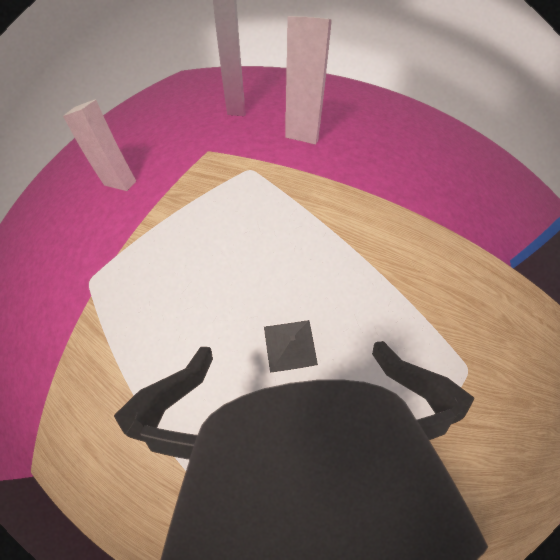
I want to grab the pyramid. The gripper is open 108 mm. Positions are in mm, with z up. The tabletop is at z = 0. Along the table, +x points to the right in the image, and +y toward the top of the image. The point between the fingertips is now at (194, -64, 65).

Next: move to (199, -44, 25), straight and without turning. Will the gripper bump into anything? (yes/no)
no

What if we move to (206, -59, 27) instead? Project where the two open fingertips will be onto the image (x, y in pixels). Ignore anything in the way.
(240, 355) and (368, 349)

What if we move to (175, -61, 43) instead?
(197, 352) and (338, 351)

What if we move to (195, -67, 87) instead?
(203, 353) and (387, 346)

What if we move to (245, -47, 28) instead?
(287, 340) and (405, 331)
